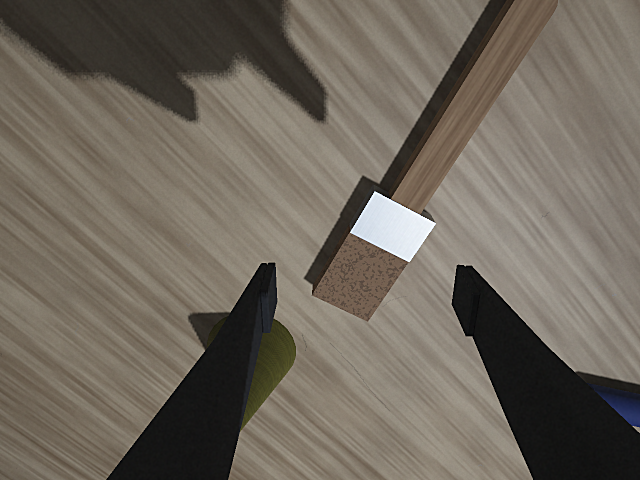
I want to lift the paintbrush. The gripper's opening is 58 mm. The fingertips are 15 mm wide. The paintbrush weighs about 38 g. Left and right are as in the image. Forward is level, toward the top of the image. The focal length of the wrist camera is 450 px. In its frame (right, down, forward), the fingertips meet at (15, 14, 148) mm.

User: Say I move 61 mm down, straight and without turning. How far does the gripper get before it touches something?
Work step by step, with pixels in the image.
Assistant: Path of the gripper's tip: (364, 283) to (356, 217)
Height above the table: 106 mm to 45 mm
Nothing is in the way.
Answer: All the way

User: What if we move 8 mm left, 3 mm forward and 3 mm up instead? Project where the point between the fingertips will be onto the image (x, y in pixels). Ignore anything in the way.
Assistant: (339, 280)

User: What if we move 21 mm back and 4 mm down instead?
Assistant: (361, 329)

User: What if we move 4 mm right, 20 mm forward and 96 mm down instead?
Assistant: (363, 156)

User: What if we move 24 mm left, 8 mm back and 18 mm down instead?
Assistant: (296, 277)

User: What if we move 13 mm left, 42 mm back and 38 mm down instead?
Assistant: (326, 325)

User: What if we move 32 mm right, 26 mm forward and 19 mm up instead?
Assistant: (495, 234)

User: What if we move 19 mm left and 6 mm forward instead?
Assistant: (305, 266)

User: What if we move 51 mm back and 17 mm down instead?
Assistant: (357, 371)
